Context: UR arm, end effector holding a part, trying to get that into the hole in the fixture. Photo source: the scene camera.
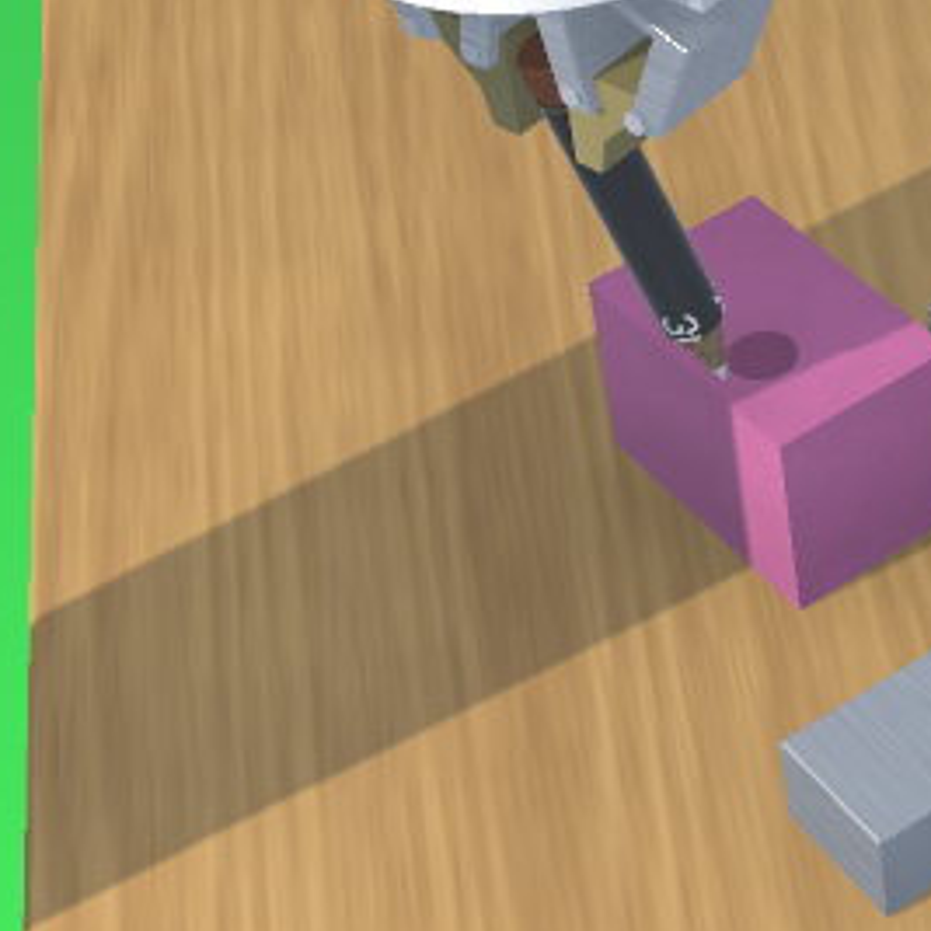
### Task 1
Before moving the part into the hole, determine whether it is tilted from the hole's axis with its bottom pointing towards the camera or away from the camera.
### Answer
Away

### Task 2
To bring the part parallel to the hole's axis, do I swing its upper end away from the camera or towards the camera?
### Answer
Away

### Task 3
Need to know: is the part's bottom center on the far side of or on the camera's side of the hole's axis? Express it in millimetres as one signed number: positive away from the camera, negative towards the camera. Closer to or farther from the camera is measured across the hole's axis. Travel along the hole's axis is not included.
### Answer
-8

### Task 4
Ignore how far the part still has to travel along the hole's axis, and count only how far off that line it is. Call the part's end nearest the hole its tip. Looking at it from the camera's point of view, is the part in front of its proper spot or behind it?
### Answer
front
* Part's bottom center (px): (724, 376)
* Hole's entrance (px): (762, 355)
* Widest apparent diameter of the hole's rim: 74 px
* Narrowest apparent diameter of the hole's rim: 48 px
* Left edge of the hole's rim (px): (725, 360)
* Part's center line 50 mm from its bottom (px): (636, 211)
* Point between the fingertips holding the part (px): (586, 118)
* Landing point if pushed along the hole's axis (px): (726, 388)
